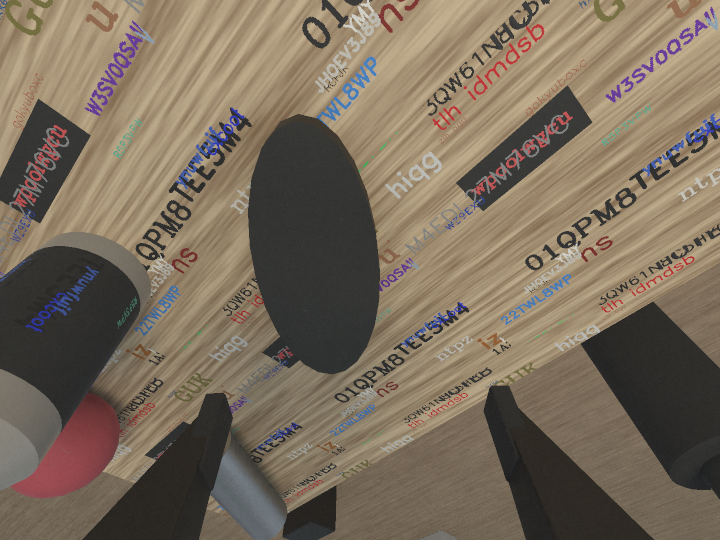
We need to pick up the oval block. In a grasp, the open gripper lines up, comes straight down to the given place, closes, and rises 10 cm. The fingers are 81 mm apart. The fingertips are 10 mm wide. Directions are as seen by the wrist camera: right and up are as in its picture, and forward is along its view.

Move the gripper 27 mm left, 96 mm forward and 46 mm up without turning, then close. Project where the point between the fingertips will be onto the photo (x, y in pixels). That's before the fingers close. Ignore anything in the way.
(311, 262)

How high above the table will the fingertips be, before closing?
5 mm

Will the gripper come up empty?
No
